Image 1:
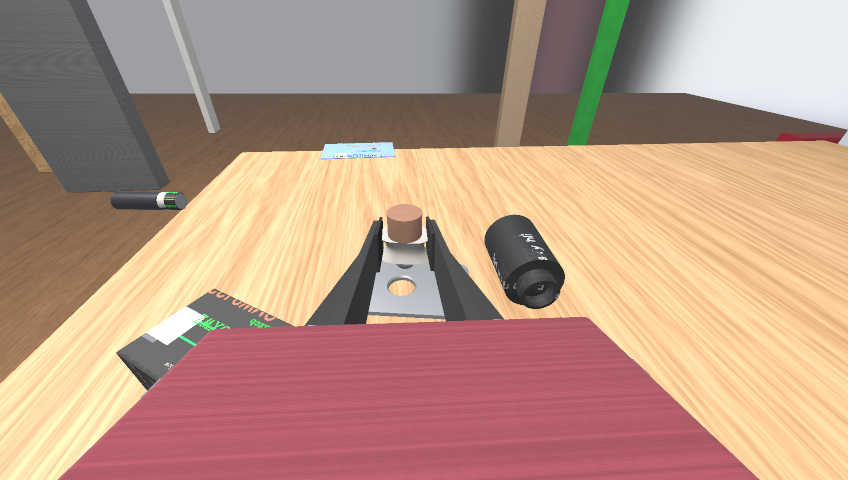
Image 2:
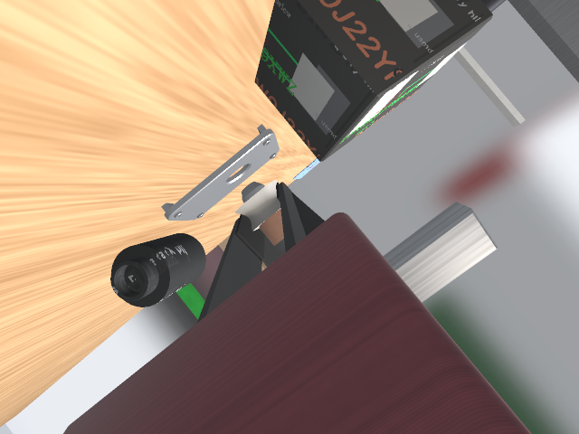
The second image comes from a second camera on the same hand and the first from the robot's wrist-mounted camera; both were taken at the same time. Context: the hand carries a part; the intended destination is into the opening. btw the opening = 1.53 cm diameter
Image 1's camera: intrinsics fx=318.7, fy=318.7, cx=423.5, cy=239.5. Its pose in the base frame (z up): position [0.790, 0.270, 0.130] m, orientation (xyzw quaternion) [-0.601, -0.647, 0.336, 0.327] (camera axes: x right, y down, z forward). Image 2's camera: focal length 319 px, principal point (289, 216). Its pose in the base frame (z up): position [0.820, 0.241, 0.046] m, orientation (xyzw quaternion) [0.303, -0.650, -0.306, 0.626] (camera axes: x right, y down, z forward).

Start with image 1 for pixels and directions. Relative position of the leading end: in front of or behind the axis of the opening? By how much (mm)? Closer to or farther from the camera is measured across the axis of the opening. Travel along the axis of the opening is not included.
11.3 mm behind
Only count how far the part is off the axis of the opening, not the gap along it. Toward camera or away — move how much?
11.3 mm toward the camera.
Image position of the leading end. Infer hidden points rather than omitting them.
(405, 263)
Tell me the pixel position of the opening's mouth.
(401, 285)
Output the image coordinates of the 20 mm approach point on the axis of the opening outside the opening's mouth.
(401, 257)
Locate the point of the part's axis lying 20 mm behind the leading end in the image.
(404, 235)
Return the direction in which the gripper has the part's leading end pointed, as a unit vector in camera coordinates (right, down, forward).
[-0.02, 0.83, 0.56]
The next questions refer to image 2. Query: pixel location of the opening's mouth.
(238, 174)
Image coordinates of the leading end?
(248, 186)
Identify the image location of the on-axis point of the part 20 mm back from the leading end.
(270, 214)
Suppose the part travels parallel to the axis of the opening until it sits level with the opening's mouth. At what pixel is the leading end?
(241, 178)
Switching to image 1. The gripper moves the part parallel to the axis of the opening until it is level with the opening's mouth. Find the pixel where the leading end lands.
(405, 272)
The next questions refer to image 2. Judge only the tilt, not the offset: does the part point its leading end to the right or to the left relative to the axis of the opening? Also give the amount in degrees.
0°
